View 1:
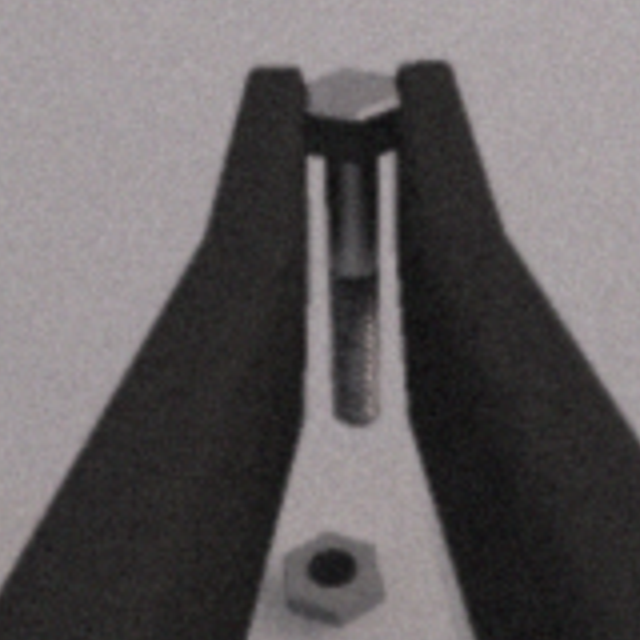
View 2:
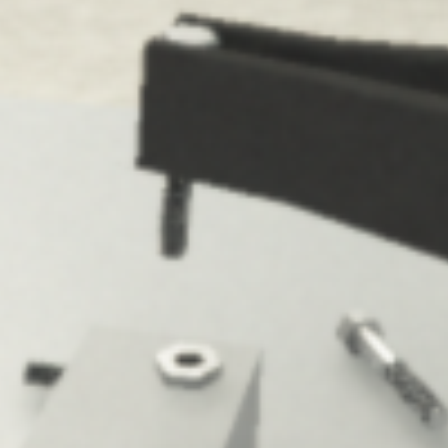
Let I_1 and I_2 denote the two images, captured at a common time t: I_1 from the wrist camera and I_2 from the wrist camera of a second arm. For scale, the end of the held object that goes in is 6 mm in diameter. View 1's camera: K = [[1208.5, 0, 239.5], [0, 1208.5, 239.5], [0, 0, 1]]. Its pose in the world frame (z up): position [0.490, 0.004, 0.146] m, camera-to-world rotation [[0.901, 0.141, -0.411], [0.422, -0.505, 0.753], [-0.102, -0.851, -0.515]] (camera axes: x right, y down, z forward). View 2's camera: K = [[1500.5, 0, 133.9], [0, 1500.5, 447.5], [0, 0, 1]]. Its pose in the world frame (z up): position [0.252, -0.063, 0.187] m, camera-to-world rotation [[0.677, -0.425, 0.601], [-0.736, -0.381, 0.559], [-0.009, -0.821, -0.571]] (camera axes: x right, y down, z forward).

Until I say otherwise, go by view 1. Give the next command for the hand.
Swing the held object's back end 3.4° farther from the camera, pivoting on its leading end. Shift the held object 4.4 mm left and 5.0 mm closer to the camera. Then guide it straight in.
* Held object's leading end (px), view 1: [356, 412]
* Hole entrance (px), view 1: [332, 568]
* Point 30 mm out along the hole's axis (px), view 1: [315, 377]
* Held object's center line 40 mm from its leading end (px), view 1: [350, 116]
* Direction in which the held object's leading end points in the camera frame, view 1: [0.07, 0.82, 0.57]
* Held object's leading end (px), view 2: [171, 253]
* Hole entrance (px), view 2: [188, 359]
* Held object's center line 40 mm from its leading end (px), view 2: [188, 50]
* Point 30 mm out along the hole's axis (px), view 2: [190, 221]
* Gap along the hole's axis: 20.5 mm
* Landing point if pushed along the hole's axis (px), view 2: [171, 344]
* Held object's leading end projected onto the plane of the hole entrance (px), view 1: [364, 537]
